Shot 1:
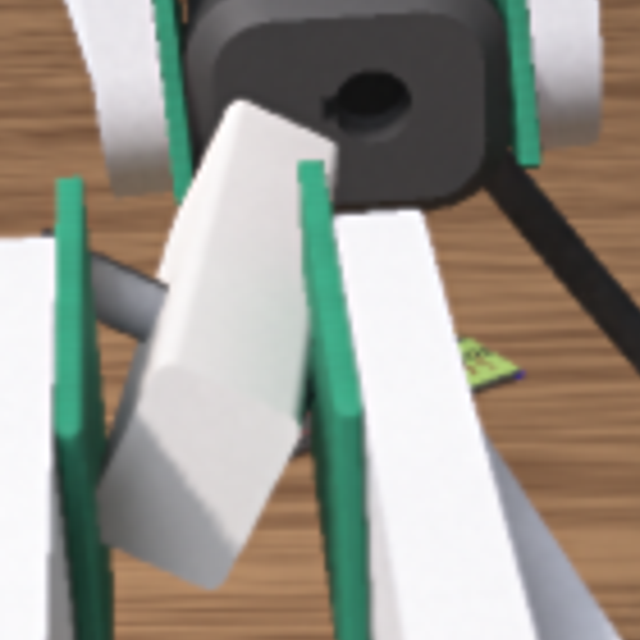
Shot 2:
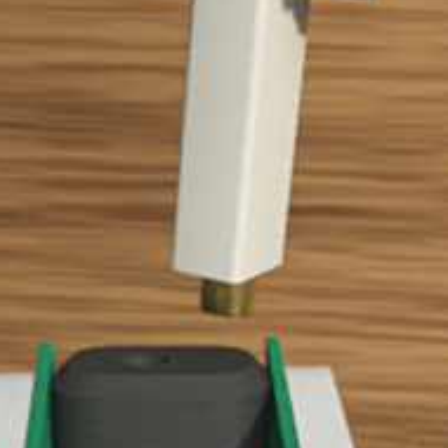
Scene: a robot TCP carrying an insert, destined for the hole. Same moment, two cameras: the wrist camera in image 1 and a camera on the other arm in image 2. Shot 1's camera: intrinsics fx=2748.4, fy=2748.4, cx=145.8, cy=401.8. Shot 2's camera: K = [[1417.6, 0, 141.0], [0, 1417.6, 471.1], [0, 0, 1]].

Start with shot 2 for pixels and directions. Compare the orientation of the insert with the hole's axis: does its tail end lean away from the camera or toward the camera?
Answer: Toward
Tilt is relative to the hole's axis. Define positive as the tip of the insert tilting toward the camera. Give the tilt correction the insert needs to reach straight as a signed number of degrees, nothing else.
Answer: 7
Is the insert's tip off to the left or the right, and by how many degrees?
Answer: The left, 5°
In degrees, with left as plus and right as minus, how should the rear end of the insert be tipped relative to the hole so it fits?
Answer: +5°
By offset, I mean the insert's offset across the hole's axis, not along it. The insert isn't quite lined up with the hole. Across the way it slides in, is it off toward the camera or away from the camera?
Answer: away
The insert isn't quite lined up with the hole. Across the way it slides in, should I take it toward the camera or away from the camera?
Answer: toward
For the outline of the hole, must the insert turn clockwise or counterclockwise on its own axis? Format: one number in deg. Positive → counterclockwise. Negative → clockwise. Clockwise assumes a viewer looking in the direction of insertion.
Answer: 28
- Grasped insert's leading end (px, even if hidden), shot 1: (260, 170)
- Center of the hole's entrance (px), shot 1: (372, 106)
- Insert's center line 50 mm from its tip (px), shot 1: (194, 459)
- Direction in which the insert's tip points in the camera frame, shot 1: [0.11, -0.37, 0.92]
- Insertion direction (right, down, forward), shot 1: [0.01, -0.48, 0.88]
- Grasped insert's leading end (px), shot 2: (222, 309)
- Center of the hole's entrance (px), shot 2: (144, 359)
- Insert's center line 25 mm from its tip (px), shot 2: (246, 60)
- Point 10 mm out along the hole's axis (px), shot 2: (143, 263)
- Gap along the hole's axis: 4.8 mm
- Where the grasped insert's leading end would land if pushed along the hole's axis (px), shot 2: (222, 355)
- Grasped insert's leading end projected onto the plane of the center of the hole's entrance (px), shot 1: (258, 141)
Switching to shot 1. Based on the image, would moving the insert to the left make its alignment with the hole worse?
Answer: Yes
